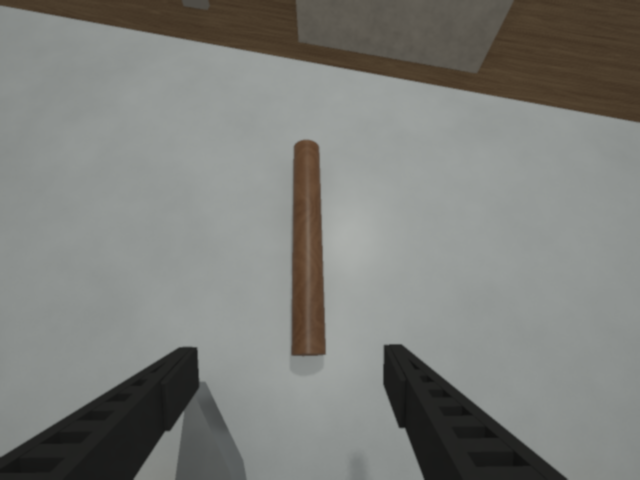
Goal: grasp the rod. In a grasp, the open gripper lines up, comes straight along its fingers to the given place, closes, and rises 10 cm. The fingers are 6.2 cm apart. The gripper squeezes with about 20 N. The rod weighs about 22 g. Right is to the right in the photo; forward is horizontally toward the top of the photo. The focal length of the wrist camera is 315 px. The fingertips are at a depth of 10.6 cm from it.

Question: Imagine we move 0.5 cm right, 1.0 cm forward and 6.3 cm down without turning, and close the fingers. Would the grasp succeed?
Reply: Yes

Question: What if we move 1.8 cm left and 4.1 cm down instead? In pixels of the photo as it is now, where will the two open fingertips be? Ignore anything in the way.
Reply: [191, 370] and [327, 368]

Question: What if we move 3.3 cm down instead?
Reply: [226, 369] and [369, 368]

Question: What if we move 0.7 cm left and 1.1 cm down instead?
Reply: [189, 368] and [357, 365]

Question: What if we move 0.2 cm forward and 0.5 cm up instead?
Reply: [194, 360] and [385, 358]
